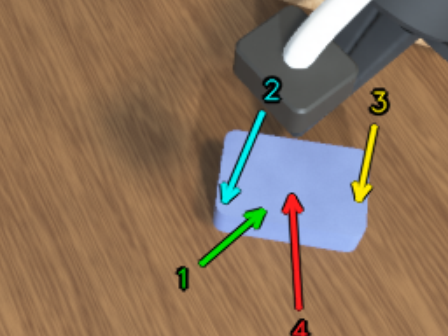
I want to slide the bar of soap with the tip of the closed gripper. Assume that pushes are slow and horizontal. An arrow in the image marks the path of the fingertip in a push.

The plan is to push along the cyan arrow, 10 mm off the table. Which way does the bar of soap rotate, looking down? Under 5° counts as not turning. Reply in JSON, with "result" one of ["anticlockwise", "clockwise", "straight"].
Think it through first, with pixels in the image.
The push goes from (262, 113) to (225, 200).
In the image, it goes mostly down.
The center of mass is at (290, 190).
The push's line passes left of the center of mass.
Pushing down, left of the center of mass, turns it counterclockwise.
Answer: {"result": "anticlockwise"}
